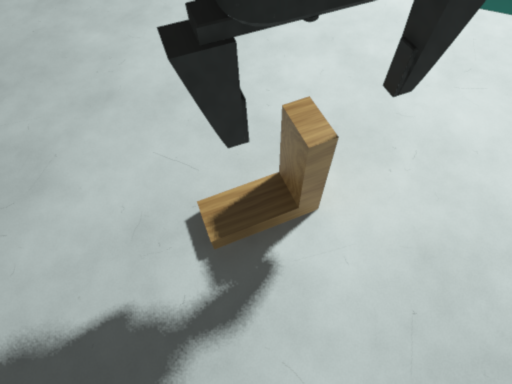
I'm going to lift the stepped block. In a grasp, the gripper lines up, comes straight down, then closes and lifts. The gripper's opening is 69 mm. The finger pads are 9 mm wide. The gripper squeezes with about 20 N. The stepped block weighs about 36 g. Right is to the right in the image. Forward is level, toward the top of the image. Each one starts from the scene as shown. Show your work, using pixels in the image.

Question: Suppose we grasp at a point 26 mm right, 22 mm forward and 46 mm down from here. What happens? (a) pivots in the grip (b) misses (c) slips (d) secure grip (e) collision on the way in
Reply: Open fingertips: (296, 157) and (398, 123)
Their height above the table: 43 mm
Way in: a finger hits the stepped block at (300, 126).
Answer: e

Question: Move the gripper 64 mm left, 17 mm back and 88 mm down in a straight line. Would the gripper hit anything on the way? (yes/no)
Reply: Path of the gripper's tip: (319, 112) to (207, 230)
Height above the table: 88 mm to 0 mm
After 43 mm, a finger hits the stepped block at (333, 130).
Answer: yes

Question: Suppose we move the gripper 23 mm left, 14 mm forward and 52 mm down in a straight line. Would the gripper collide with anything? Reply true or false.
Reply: Path of the gripper's tip: (319, 112) to (267, 157)
Height above the table: 88 mm to 37 mm
Nothing is in the way.
Answer: false

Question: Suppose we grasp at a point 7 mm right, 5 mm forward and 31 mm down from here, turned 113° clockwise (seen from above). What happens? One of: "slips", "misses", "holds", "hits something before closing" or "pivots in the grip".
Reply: Open fingertips: (327, 203) and (319, 101)
Their height above the table: 57 mm
Way in: clear.
The fingers overlap it by 17 mm from their tips.
They meet a corner or a slope.
That's too steep for friction to hold.
Answer: slips

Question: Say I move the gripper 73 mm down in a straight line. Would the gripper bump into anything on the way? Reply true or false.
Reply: Path of the gripper's tip: (319, 112) to (303, 195)
Height above the table: 88 mm to 15 mm
After 64 mm, the body of the gripper hits the stepped block at (338, 137).
Answer: true

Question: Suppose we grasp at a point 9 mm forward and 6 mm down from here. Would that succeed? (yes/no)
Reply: Open fingertips: (247, 129) and (379, 89)
Their height above the table: 82 mm
Way in: clear.
Between the pads: nothing. They close 8 mm short of it.
Answer: no
